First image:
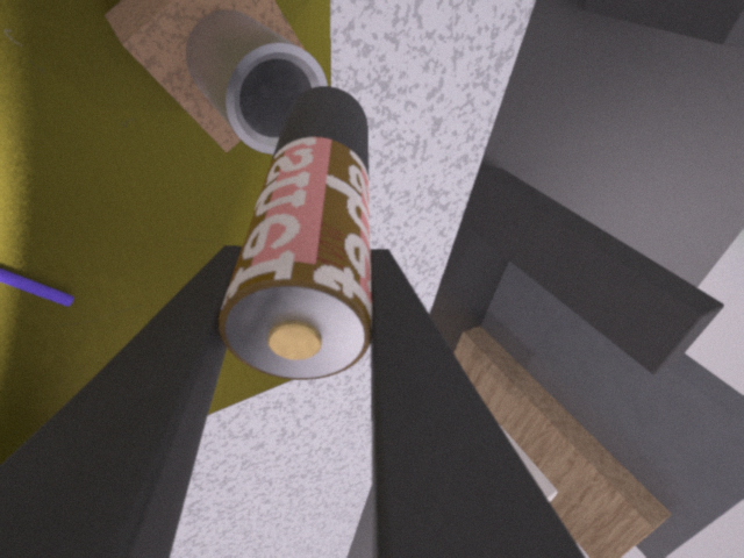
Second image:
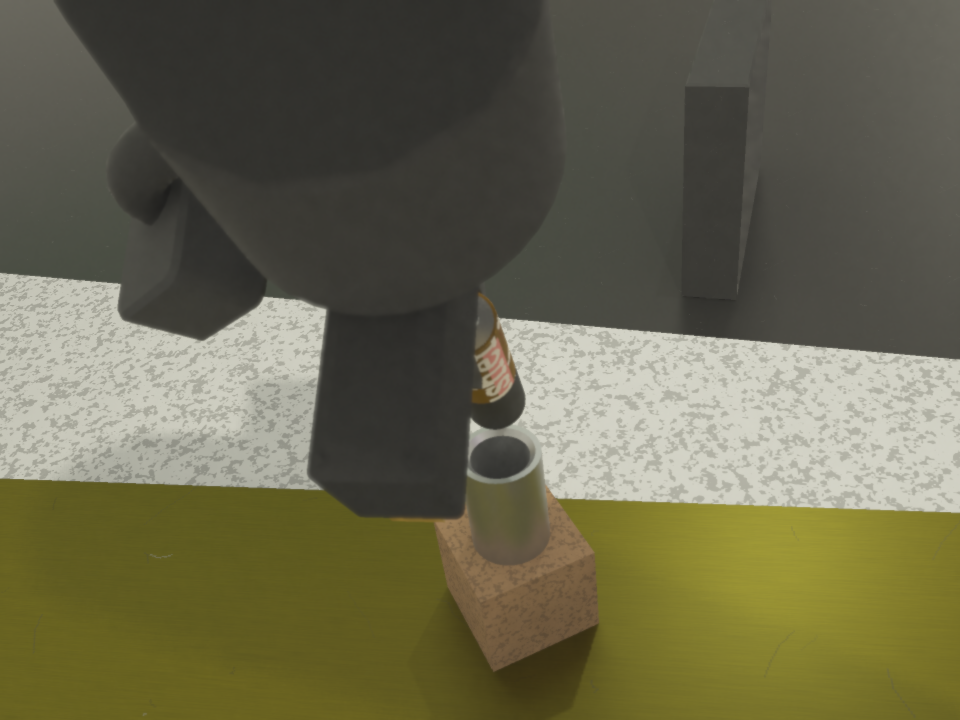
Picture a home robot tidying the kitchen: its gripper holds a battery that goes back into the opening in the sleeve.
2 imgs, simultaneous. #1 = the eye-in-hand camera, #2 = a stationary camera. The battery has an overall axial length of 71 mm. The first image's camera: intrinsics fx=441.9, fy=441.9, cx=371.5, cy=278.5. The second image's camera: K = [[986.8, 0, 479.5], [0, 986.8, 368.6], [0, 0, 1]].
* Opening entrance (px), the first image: (280, 102)
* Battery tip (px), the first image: (327, 127)
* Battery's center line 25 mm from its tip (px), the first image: (320, 176)
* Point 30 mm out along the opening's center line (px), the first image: (327, 144)
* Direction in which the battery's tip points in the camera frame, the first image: [-0.01, -0.67, 0.74]
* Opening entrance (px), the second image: (499, 452)
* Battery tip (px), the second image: (495, 401)
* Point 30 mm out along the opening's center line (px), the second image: (490, 389)
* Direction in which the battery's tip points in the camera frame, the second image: [0.16, 0.35, 0.93]
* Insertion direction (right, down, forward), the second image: [0.11, 0.77, 0.63]
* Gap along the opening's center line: 20.7 mm
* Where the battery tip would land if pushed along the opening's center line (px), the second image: (501, 443)
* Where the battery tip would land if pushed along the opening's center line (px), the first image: (295, 101)
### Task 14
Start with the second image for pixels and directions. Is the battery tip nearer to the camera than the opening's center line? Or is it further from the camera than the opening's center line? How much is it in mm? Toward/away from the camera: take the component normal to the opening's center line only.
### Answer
4.4 mm further
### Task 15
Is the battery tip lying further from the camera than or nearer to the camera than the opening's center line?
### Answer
Further
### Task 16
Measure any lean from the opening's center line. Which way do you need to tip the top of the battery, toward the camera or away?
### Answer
away
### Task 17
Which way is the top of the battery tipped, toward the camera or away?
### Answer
toward
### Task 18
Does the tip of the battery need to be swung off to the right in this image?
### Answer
No.
